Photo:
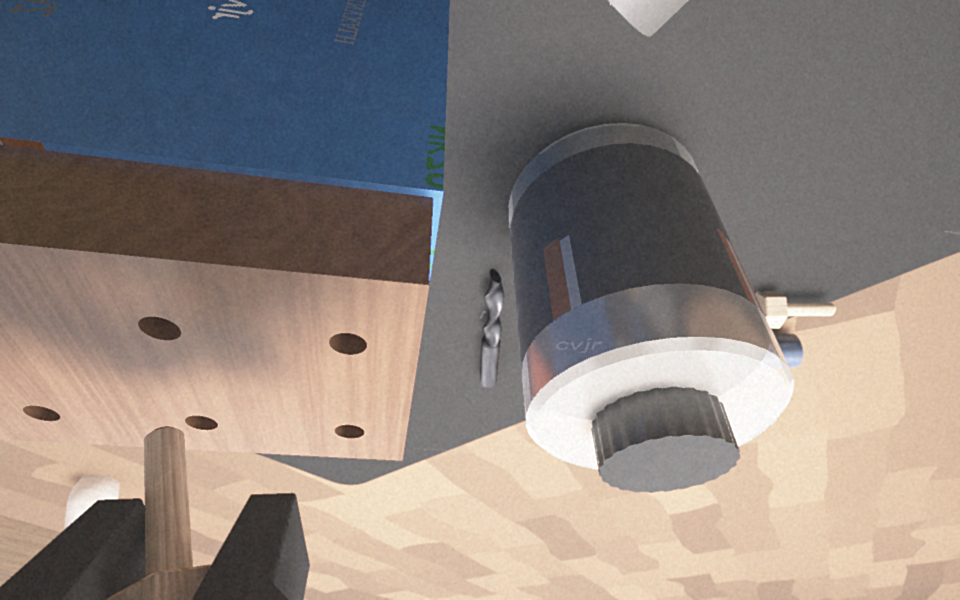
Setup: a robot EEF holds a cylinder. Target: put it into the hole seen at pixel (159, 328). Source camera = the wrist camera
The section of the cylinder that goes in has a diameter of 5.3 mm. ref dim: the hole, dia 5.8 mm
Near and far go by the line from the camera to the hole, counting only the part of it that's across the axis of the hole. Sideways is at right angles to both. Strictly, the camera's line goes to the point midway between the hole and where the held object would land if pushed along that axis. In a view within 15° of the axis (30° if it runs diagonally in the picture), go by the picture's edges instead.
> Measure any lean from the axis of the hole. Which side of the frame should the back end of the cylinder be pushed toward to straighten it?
Left

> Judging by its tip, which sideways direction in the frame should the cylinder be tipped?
Right

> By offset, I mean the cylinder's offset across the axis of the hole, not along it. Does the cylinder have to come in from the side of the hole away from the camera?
Yes

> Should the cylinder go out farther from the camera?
No

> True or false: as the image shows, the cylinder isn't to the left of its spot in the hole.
True

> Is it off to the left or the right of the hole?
right
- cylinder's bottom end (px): (164, 432)
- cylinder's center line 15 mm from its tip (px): (168, 528)
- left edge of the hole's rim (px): (138, 322)
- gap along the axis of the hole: 11 mm
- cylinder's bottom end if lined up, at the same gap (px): (130, 393)
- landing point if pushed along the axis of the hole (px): (187, 370)
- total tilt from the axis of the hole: 20.9°
